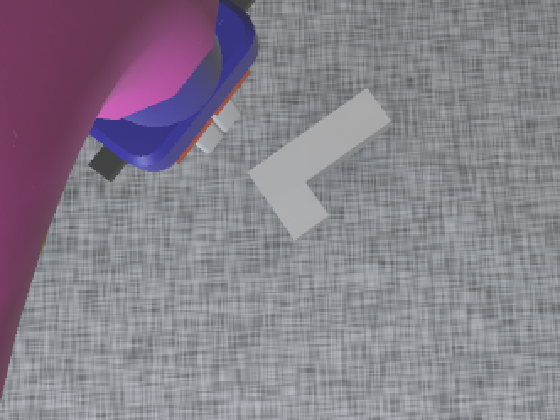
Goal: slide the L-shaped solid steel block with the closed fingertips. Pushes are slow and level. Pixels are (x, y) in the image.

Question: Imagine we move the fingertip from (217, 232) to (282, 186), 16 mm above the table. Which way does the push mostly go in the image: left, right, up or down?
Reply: right

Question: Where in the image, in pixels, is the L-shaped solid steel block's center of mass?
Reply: (316, 163)

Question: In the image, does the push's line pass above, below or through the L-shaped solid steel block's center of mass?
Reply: Through it

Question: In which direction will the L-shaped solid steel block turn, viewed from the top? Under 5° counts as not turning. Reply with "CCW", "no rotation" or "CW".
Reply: no rotation
